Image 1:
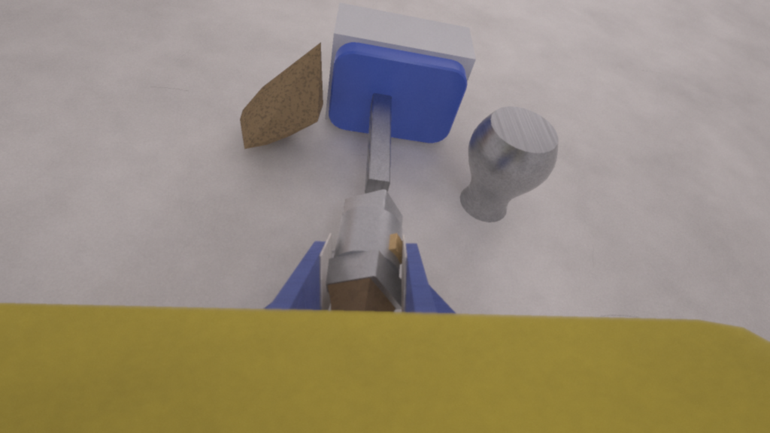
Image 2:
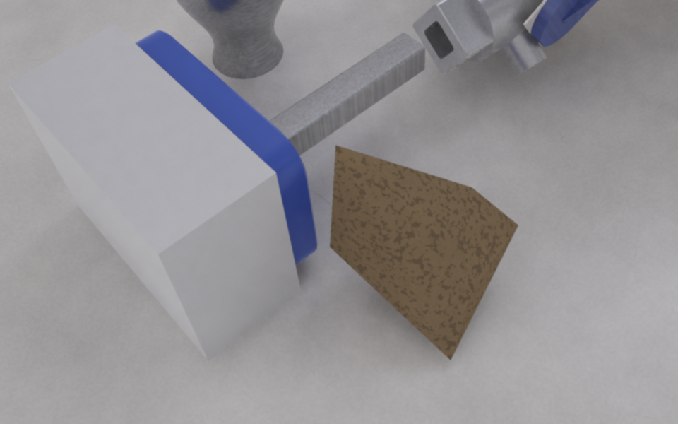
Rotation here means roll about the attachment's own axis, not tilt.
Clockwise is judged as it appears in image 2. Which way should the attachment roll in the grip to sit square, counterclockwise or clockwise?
Counterclockwise
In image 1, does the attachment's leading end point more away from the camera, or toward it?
Away
